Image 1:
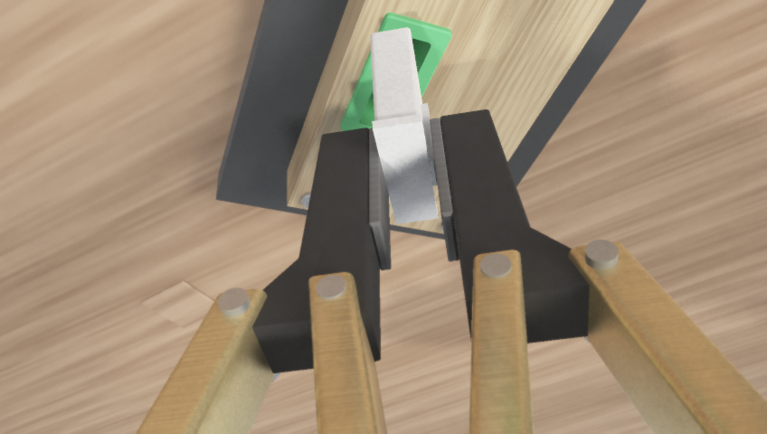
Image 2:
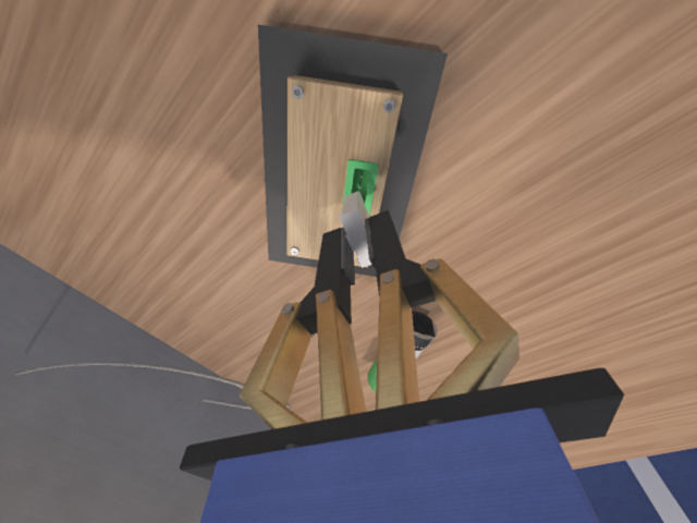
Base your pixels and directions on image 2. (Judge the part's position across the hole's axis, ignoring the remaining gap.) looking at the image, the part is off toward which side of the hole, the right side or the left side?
the right side
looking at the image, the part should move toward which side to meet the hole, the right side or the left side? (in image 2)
the left side
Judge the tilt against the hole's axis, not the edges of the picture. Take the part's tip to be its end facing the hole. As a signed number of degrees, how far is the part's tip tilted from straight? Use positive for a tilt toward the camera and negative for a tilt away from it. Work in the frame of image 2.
-4°
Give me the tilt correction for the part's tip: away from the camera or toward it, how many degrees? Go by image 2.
Toward the camera, 4°
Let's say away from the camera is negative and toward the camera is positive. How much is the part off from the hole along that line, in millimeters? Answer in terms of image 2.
-8.7 mm
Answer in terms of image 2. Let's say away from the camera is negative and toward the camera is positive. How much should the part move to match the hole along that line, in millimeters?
+8.7 mm
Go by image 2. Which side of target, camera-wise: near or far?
Far.
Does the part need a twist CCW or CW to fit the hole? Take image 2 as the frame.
It needs a 30° twist CW.
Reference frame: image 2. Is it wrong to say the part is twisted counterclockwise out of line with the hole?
No
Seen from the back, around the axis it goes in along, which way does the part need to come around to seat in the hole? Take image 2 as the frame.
Clockwise
